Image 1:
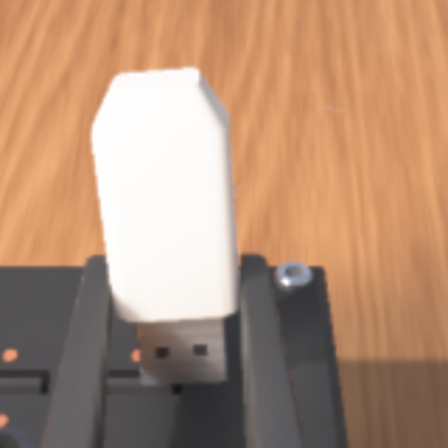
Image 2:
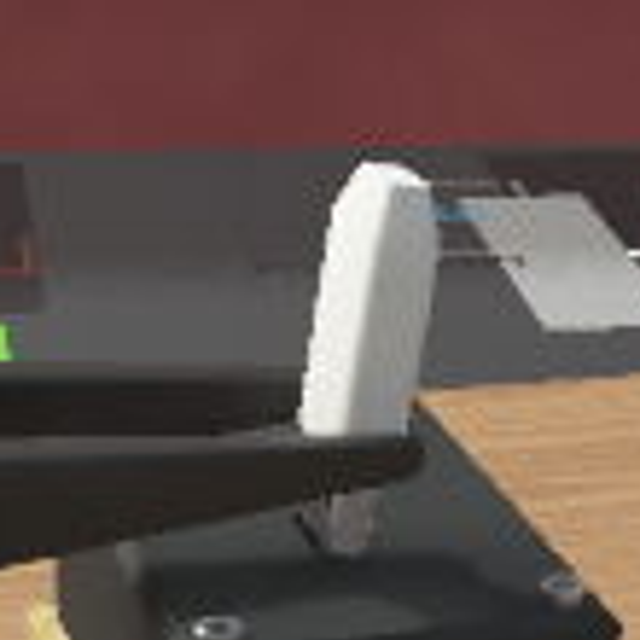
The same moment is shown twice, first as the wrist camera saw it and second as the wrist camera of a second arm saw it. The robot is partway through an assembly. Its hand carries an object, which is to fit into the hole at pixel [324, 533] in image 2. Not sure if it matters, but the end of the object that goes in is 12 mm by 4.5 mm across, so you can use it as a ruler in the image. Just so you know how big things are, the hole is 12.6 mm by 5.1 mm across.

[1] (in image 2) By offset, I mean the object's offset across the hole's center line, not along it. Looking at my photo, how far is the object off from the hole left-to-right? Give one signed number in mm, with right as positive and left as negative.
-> +1.0 mm
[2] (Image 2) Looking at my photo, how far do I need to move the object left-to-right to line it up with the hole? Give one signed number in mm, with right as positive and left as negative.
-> -1.0 mm
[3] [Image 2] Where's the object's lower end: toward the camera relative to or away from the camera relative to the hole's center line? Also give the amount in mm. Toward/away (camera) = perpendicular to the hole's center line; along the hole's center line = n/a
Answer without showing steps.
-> toward, 6.7 mm
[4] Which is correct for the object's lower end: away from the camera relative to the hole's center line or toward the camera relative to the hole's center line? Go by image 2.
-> toward
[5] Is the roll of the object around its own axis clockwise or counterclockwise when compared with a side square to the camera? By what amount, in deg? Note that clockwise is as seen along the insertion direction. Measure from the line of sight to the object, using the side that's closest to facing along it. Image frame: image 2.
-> Can't tell exactly from this view: somewhere between 9° counterclockwise and 37° counterclockwise. I'd look again from closer, or from another side.
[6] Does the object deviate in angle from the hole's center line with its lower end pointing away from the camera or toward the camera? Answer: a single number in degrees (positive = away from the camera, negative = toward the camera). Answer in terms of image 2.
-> -7
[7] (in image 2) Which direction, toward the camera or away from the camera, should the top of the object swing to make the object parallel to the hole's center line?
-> toward
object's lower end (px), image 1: (184, 375)
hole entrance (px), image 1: (138, 382)
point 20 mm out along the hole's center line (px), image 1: (134, 275)
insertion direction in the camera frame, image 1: [0.03, 0.76, 0.64]
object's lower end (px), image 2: (332, 538)
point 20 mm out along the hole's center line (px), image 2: (329, 384)
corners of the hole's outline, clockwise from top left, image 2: (290, 514), (328, 510), (359, 552), (320, 556)
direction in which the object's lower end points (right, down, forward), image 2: [-0.16, 0.90, 0.40]
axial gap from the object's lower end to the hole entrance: 2.5 mm
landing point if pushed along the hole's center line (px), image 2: (331, 557)
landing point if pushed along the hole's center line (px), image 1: (185, 388)
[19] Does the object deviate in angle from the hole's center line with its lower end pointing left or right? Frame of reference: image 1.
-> right
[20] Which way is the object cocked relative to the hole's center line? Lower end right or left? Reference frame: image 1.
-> right
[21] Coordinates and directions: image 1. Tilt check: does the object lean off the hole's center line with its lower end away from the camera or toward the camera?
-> toward
